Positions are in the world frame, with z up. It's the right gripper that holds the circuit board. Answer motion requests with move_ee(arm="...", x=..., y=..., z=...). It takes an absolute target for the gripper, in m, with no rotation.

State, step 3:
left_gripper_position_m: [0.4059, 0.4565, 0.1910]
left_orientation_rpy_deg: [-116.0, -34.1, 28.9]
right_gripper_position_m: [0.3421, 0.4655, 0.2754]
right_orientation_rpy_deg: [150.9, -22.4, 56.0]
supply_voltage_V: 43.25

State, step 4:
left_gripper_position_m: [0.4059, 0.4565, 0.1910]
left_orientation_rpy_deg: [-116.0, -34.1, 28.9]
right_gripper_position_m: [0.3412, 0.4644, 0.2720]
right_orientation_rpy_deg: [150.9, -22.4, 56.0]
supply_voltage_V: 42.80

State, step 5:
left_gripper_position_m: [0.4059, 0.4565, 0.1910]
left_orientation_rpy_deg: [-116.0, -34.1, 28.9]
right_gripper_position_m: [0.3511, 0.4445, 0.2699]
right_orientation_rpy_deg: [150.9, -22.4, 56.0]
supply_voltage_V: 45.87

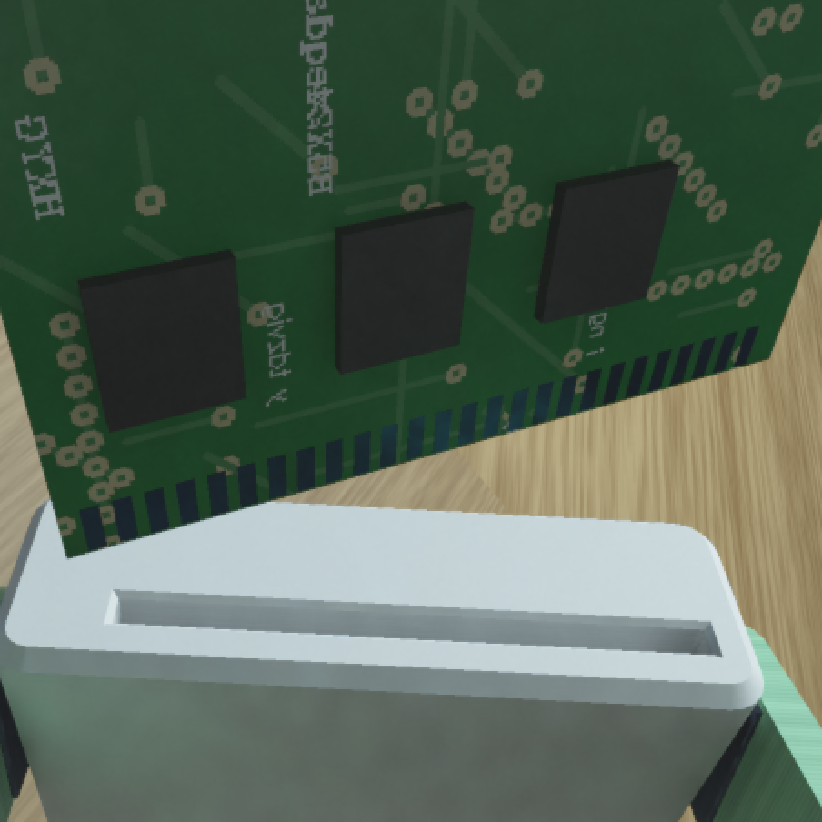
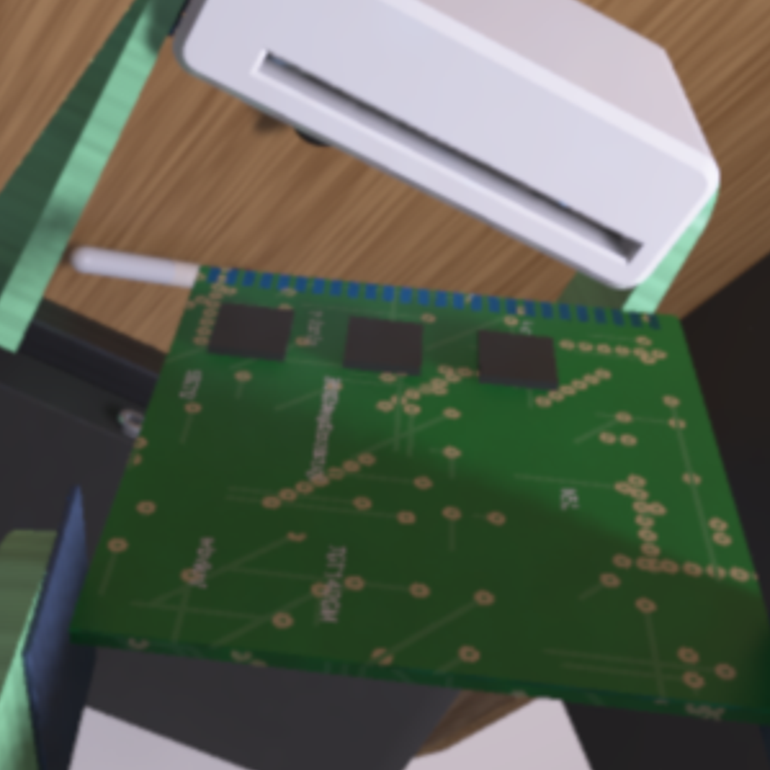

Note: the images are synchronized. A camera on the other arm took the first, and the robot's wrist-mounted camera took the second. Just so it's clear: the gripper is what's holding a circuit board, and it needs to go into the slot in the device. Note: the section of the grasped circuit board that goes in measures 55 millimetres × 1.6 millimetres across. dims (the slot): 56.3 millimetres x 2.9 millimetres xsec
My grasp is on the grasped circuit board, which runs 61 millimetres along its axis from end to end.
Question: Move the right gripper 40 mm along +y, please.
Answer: move_ee(arm="right", x=0.3511, y=0.4845, z=0.2699)
